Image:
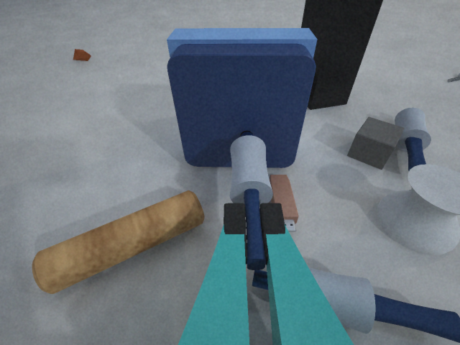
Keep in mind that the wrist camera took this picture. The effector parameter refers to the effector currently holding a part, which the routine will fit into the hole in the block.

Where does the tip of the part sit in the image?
(247, 136)

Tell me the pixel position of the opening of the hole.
(246, 135)

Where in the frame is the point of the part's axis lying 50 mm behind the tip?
(251, 201)

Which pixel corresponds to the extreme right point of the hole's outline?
(252, 135)

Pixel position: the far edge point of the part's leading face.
(247, 141)

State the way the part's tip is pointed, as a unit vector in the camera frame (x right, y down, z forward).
[0.00, -0.70, 0.71]

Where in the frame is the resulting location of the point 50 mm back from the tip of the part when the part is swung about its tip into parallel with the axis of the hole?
(248, 200)

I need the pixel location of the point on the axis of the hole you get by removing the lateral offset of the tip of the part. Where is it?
(246, 139)

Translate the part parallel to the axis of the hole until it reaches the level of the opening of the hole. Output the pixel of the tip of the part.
(246, 132)

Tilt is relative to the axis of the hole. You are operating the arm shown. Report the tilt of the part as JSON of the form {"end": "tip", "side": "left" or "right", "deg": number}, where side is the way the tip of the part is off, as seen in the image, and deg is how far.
{"end": "tip", "side": "left", "deg": 2}

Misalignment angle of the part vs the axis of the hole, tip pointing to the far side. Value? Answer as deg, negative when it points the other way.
-1

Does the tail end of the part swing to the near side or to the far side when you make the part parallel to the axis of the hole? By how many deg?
near side, 1°

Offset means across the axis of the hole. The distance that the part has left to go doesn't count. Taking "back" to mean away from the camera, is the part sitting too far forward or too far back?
too far forward

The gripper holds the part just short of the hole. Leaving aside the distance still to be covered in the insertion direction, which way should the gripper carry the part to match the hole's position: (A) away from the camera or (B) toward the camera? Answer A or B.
A
